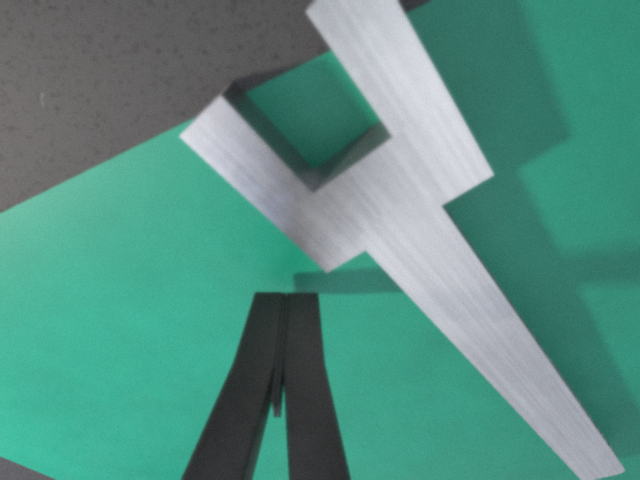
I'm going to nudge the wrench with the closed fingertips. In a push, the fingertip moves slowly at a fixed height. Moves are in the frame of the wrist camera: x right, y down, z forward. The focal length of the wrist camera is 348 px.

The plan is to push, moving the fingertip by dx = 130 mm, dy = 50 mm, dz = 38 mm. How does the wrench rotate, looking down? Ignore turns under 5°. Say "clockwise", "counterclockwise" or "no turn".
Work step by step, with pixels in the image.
The push goes from [287, 302] to [579, 396].
In the image, it goes mostly right.
The center of mass is at [496, 339].
The push's line passes below the center of mass.
Pushing right, below the center of mass, turns it counterclockwise.
Answer: counterclockwise
